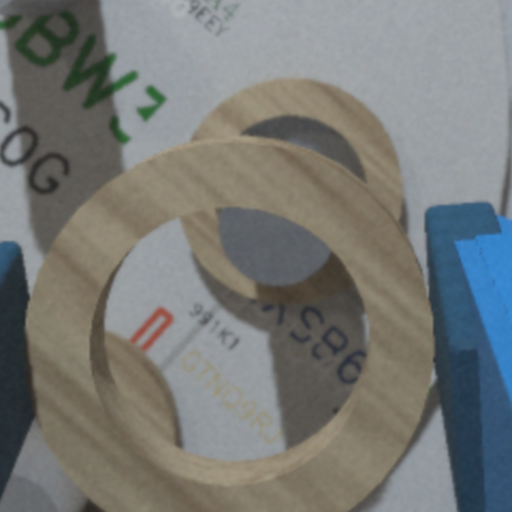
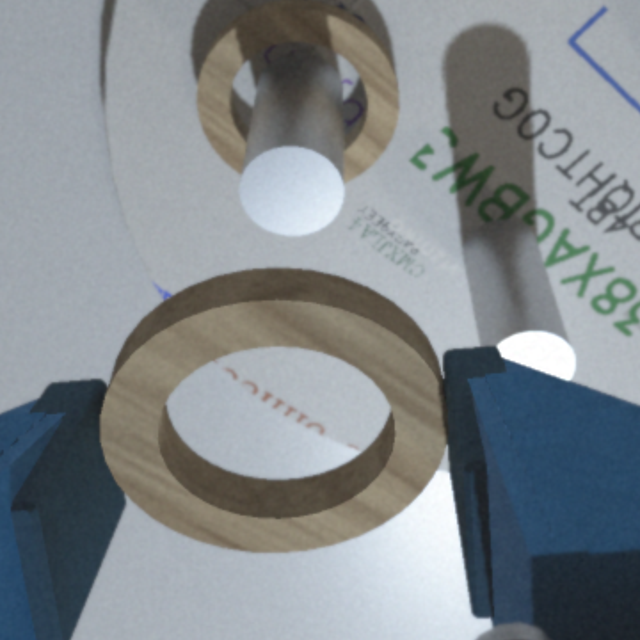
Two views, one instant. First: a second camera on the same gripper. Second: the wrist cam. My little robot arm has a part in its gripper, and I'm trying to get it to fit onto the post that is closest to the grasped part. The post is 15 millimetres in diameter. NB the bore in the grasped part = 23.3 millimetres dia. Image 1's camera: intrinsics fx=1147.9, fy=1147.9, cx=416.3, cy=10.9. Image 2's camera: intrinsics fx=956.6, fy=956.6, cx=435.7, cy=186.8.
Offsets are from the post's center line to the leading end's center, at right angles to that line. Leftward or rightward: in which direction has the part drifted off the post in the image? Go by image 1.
Leftward

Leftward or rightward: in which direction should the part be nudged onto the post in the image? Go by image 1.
Rightward

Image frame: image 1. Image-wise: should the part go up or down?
Up
